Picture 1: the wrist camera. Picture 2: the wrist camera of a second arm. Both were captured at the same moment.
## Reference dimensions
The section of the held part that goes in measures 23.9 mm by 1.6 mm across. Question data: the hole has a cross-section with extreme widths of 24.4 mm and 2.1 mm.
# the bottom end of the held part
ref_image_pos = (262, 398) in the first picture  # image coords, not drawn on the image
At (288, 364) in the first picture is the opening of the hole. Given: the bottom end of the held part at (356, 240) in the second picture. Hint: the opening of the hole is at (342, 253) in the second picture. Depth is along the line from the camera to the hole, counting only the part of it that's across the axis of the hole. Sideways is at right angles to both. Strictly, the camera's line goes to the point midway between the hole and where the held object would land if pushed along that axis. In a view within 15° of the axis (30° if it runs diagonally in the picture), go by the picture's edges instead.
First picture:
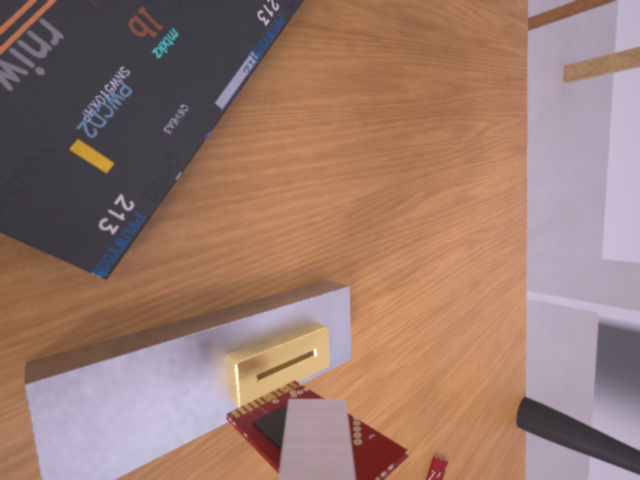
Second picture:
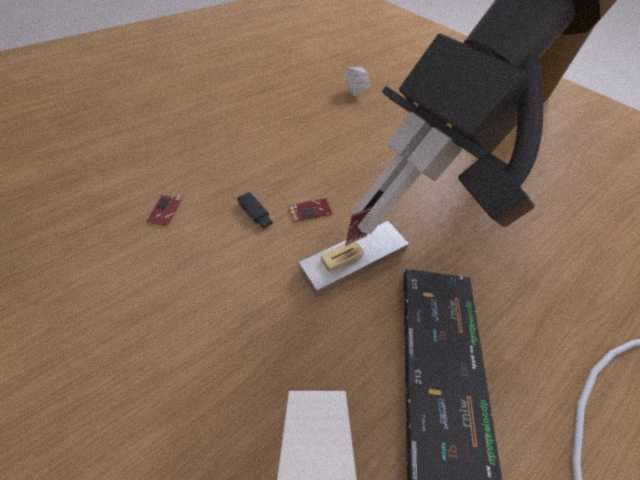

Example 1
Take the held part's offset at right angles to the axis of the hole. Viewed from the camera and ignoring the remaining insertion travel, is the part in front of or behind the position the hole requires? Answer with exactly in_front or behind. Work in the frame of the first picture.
in_front
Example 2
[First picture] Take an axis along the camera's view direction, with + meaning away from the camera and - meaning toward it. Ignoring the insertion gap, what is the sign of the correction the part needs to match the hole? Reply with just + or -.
+
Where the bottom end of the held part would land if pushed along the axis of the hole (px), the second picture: (355, 245)
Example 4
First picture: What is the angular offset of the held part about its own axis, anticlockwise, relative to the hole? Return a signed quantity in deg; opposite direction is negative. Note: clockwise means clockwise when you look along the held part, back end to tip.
0
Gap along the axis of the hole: 8.0 mm
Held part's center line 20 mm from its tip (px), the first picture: (303, 429)
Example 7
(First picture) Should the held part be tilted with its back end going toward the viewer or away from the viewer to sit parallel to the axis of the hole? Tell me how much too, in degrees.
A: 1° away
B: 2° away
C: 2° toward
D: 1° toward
B
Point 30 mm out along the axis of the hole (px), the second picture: (345, 233)
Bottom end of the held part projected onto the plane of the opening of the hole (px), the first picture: (249, 386)
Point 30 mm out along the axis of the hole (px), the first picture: (350, 404)
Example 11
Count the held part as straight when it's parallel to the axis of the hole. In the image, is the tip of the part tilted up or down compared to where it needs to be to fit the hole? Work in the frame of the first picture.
down
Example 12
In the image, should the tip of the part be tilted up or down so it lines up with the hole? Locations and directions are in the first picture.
up
